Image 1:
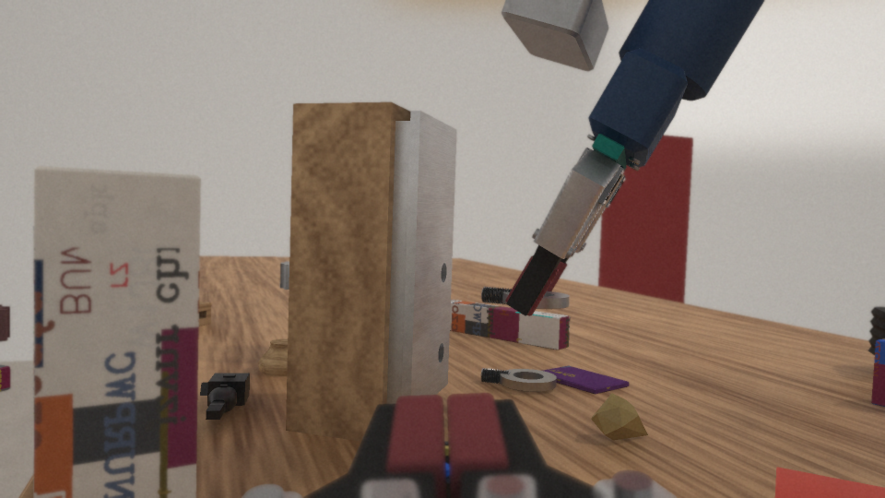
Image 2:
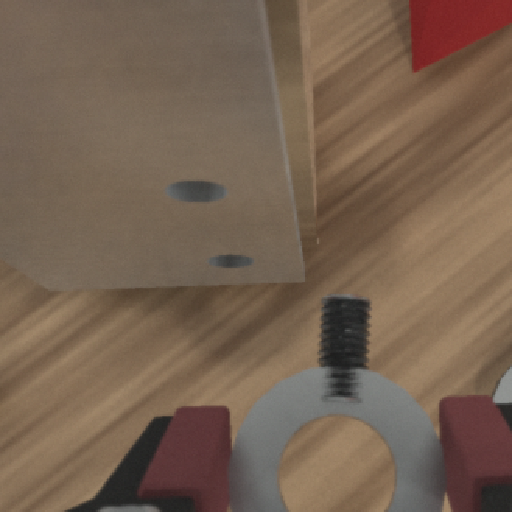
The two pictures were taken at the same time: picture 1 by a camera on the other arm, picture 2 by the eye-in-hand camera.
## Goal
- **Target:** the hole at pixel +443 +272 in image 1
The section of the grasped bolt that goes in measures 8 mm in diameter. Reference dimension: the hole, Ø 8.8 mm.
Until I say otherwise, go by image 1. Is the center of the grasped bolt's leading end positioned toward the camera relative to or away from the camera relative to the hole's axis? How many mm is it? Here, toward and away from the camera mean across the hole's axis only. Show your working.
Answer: Image 1: leading end at [483, 294], hole at [443, 272]
Image 2: leading end at [346, 299], hole at [196, 191]
Let g be the gap along the axis, d the offset away from image 1's camera, and s the offset downward in image 1
s ≈ 8.8 mm
In image 1 it looks 19.5 mm out along the axis: 0.96 g + 0.28 d = 19.5
In image 2 it looks 22.7 mm across the axis (right is positive): 1.0 d + 0.07 s = 22.7
Solving: g = 13.9 mm, d = 22.1 mm
Answer: away, 22.1 mm

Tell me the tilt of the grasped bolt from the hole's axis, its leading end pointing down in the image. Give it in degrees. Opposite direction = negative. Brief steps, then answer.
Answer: Leading end at [483, 294]
30 mm back along its center line: [545, 299]
If it were straight, that would be at [546, 299]
The difference has a component of 0.9 px down in the image
At about 2.18 px/mm, that's 0.9 / 2.18 = 0.4 mm
Its rear end leans asin(0.4 / 30) = 1° that way, so its leading end points up in the image
Answer: -1

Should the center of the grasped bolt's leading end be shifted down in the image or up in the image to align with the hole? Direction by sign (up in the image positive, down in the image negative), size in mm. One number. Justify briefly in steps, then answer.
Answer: Leading end at [483, 294], hole at [443, 272]
Gap along the axis ≈ 14.0 mm
Pushed straight in, it lands at [455, 292]
Its miss has a component of 18.9 px down in the image
Scale that way ≈ 2.15 px/mm
Offset = 18.9 / 2.15 = 8.8 mm
Answer: 8.8

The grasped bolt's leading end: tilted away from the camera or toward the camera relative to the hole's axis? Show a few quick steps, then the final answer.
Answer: If it were straight, the grasped bolt would be seen about 78° from end-on
It's seen about 72° from end-on
Its rear end leans 78 - 72 = 6° toward the camera, so its leading end points away from the camera
Answer: away
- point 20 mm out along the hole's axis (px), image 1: [487, 275]
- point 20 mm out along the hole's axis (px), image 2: [193, 330]
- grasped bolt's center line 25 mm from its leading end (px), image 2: [337, 472]
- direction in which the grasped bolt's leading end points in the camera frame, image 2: [0.06, -0.95, 0.31]
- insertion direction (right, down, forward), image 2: [-0.04, -0.95, 0.31]
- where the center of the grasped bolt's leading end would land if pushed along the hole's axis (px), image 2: [342, 212]
